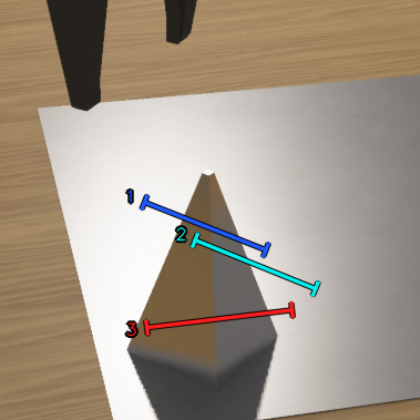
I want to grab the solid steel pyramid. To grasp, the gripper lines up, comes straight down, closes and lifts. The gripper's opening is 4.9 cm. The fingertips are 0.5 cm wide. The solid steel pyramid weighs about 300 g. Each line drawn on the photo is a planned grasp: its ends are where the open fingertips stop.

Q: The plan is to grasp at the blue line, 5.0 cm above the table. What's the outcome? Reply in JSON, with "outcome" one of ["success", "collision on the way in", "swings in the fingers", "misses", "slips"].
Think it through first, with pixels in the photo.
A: Open fingertips: (144, 202) and (265, 250)
Way in: clear.
The fingers overlap it by 2.0 cm from their tips.
Width at the pads: 1.2 cm
Once gripped, the pads press on it about 15° from head-on.
Weight: about 300 g
Center of mass: (204, 300), 0.1 cm horizontally from the middle of where it's gripped
The pads can hold that.
Answer: {"outcome": "success"}
